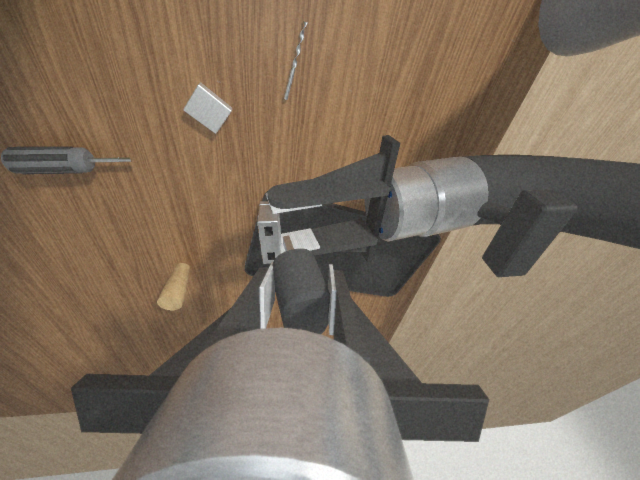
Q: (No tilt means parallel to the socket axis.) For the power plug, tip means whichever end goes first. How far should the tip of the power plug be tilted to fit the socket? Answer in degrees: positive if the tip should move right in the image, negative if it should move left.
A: +12.0°
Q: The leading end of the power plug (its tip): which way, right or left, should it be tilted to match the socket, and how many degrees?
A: Right, 12.0°
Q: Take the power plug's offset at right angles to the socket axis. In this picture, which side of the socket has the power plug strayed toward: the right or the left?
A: It has strayed toward the right.
